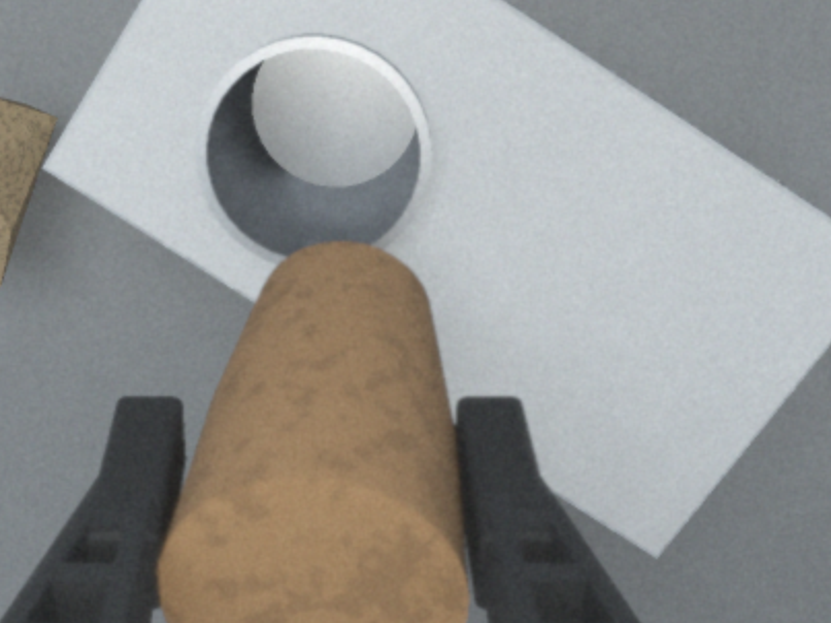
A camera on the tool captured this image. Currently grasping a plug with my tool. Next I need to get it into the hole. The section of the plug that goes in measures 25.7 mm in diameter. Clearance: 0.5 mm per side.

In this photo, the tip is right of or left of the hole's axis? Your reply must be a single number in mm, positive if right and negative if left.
4.5
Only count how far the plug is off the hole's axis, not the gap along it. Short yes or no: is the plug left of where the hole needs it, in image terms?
No
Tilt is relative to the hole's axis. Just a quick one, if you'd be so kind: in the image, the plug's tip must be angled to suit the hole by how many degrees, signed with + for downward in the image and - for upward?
+15°
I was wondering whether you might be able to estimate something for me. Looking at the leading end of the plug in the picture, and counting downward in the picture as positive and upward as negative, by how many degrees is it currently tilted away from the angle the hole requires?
-15°
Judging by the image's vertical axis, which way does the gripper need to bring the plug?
Up
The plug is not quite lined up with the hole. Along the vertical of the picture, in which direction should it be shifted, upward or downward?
Upward
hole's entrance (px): (312, 156)
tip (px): (344, 317)
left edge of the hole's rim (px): (206, 155)
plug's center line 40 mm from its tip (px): (316, 557)
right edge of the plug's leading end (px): (431, 320)
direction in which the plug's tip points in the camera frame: [0.08, -0.47, 0.88]
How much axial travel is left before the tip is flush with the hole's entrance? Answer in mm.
Hard to tell when looking along the axis: probably 1 to 17 mm. A look from the side would settle it.
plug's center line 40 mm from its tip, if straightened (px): (319, 459)
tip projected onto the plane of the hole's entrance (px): (348, 295)
